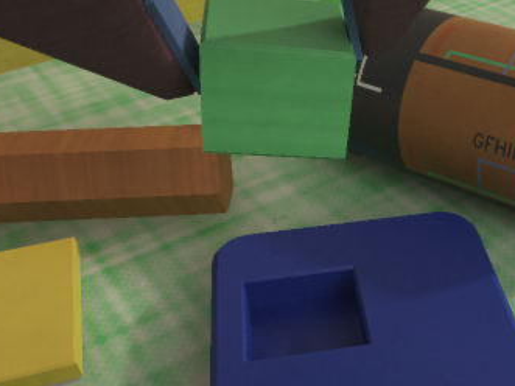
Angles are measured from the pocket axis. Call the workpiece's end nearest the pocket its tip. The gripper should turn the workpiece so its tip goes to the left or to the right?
So the tip goes to the right.

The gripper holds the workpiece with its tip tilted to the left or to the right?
The tip is tilted to the left.

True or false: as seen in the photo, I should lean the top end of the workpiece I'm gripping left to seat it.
True

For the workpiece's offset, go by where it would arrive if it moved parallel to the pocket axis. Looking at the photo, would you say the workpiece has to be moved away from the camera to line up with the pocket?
No
